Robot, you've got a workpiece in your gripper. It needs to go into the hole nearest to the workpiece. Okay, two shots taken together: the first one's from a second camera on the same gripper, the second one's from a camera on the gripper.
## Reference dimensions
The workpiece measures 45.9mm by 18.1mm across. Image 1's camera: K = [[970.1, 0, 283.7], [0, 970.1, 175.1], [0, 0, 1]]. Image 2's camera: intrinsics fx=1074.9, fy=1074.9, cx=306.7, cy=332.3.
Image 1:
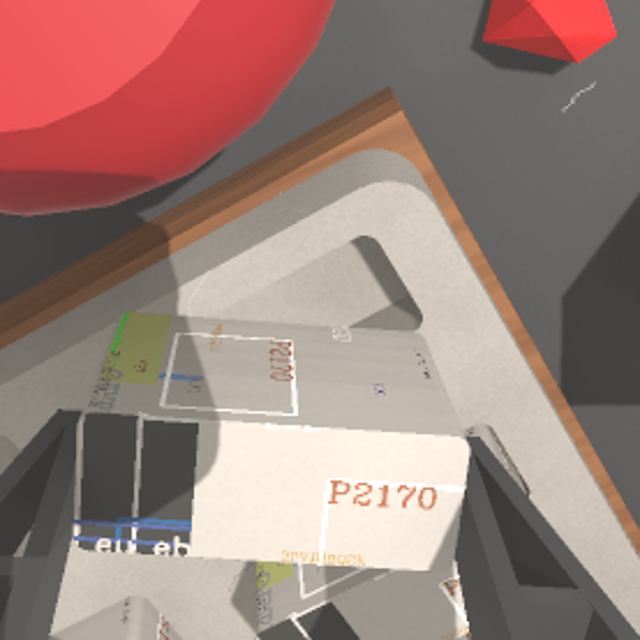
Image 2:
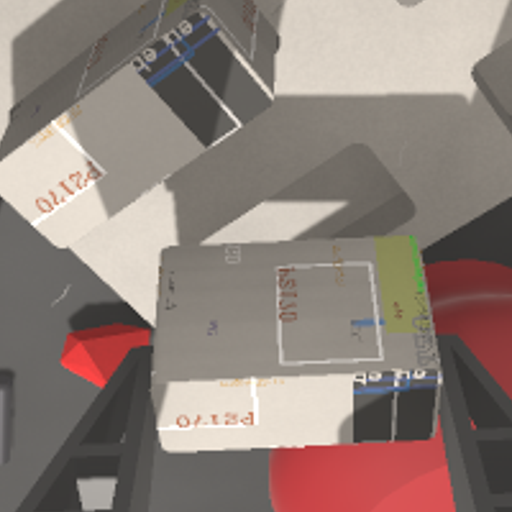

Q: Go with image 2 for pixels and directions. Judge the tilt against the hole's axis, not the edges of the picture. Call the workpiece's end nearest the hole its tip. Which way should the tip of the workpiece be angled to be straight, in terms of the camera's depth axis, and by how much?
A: Away from the camera, 8°
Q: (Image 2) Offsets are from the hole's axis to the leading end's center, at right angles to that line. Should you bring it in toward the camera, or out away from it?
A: In toward the camera
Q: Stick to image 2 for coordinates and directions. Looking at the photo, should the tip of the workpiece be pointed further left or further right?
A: It should be pointed further right.
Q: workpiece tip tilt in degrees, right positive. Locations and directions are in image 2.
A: -3
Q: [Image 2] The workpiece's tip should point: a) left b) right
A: b
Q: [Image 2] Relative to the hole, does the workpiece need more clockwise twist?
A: No.
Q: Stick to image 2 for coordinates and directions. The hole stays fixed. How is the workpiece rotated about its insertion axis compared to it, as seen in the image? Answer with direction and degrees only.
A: clockwise 35 degrees
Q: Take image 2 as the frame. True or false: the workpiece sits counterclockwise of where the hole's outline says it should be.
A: False.
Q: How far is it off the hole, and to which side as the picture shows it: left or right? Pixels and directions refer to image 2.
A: 0.7 mm to the right
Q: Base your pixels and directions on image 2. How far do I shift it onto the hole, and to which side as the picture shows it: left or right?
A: 0.7 mm to the left
